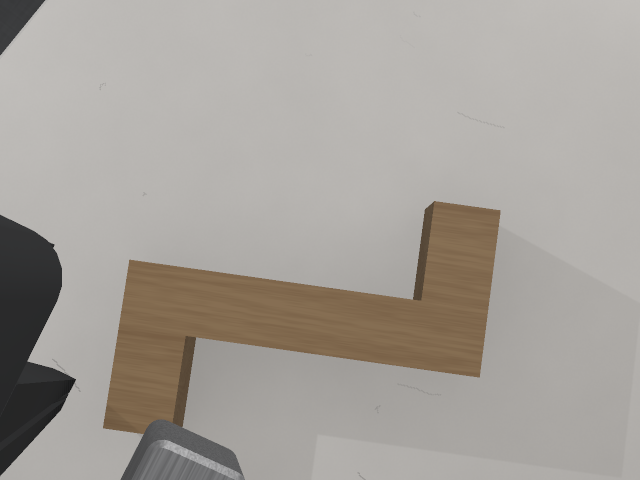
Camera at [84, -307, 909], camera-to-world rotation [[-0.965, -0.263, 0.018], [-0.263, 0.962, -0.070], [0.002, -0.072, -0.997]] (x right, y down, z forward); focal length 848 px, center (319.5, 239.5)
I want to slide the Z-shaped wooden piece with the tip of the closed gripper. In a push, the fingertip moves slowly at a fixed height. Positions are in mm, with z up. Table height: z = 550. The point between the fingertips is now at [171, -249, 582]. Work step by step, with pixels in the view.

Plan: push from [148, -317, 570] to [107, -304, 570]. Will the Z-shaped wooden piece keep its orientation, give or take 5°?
Center of mass: [304, 317]
Path: [171, 236] to [260, 293]
Looking along the push, its line passes 1 mm right of the center of mass.
The fingertip meets that side 66° from head-on, so it slides along it, and the force ends up right of the center of mass.
That turns it counterclockwise.
Answer: No.
